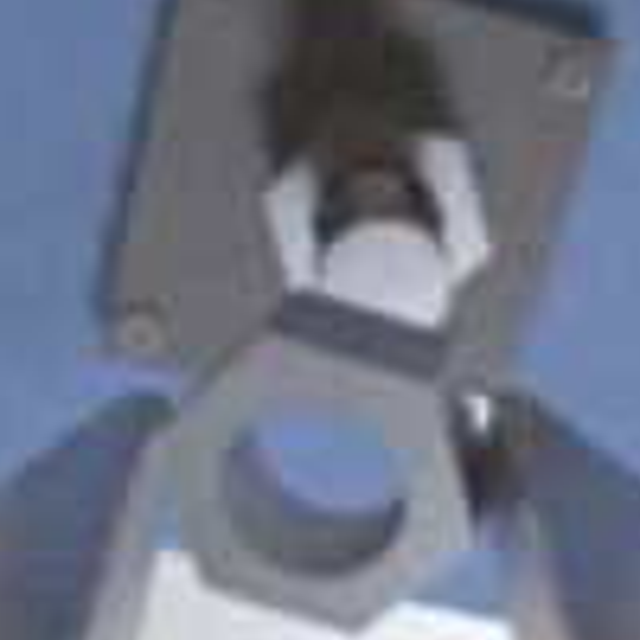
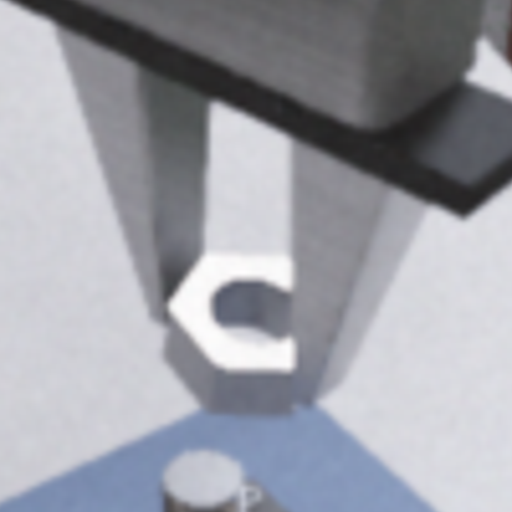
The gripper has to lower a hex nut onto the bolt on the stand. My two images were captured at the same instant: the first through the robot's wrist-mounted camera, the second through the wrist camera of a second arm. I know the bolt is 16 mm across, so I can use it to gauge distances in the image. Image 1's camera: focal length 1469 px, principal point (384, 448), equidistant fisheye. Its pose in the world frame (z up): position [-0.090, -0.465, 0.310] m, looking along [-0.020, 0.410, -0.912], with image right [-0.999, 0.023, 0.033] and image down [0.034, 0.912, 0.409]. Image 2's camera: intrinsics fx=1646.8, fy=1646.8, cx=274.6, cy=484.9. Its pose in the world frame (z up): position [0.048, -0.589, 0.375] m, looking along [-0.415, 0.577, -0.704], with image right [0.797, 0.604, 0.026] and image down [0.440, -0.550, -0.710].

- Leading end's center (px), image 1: (342, 431)
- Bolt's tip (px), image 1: (384, 285)
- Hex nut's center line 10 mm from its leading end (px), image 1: (320, 475)
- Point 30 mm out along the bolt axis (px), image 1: (395, 385)
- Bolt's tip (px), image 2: (202, 477)
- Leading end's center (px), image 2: (242, 362)
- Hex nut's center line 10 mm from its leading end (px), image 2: (251, 324)
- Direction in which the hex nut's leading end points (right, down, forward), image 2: [-0.18, 0.60, 0.78]
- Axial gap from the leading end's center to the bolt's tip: 28.1 mm
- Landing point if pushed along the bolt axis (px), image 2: (240, 474)
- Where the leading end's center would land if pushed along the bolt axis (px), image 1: (340, 331)
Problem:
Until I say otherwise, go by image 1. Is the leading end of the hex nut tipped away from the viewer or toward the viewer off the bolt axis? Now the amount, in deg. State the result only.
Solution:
1° away
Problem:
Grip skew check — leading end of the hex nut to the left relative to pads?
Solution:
No
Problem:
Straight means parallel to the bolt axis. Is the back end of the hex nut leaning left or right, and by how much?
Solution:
Left, 11°
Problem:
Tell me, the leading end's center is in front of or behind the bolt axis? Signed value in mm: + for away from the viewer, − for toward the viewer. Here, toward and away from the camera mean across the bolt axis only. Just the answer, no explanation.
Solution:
5.1
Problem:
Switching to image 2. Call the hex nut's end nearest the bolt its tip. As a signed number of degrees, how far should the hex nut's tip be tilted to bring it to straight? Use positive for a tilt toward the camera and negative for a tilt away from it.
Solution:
+8°
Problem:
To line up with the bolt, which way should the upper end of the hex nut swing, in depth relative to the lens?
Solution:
Away from the lens
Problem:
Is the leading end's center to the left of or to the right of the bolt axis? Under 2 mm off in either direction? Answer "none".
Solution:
Right
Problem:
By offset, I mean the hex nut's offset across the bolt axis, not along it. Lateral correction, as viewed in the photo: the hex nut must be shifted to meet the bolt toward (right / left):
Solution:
Left
